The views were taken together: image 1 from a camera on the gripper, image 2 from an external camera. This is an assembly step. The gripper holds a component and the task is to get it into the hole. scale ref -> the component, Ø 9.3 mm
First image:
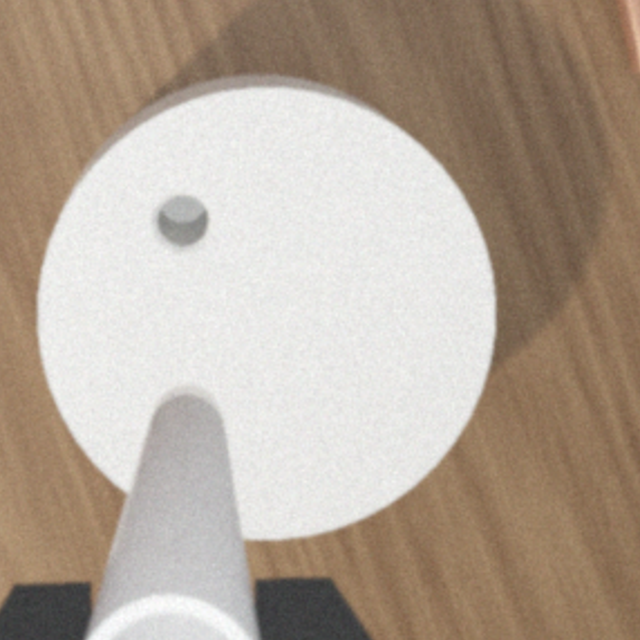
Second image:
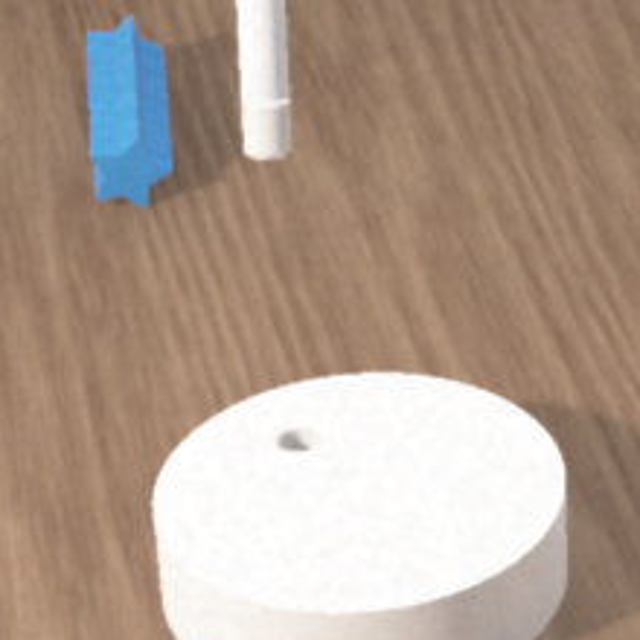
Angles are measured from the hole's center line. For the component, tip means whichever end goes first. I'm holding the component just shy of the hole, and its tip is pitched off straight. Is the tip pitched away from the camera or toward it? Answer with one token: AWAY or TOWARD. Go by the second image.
TOWARD
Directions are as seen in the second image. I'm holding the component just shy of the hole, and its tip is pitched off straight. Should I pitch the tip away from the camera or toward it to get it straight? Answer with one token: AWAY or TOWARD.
AWAY
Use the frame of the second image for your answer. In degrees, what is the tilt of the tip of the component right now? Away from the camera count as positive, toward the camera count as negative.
-14.3°
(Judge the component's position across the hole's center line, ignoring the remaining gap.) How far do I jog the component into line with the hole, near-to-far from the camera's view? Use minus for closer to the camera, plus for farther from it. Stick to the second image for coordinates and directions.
+8 mm
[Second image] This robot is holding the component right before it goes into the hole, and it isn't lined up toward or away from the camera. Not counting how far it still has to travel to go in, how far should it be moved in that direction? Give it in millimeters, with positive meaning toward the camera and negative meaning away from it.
-8 mm
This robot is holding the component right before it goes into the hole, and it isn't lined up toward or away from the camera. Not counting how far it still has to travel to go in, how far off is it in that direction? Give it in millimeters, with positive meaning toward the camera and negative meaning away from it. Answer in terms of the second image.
+8 mm
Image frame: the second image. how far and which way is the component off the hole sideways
2 mm left
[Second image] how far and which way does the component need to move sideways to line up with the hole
2 mm right
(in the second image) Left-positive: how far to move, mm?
-2 mm
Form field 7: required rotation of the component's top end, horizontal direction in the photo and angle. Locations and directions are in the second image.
Left, 1.9°
